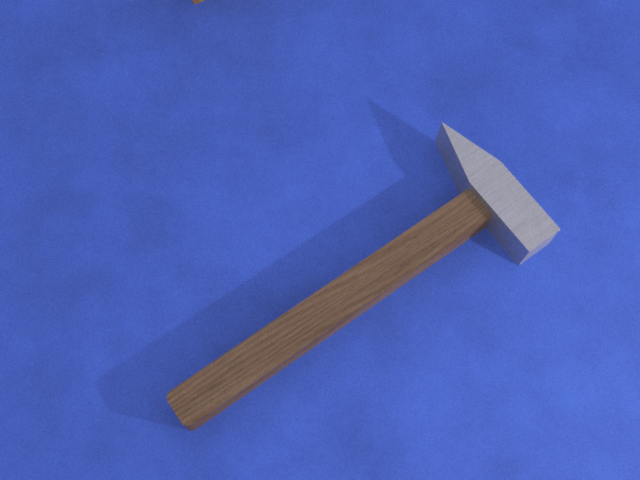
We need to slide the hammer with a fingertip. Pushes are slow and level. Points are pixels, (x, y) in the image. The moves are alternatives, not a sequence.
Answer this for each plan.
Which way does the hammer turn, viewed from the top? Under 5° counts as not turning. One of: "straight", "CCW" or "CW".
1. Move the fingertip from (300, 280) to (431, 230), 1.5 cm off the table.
CCW
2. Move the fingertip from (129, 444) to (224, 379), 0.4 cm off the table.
straight
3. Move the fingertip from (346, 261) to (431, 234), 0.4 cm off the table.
CCW
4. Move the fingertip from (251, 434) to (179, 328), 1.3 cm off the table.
CW
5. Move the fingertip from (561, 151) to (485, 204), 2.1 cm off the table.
straight
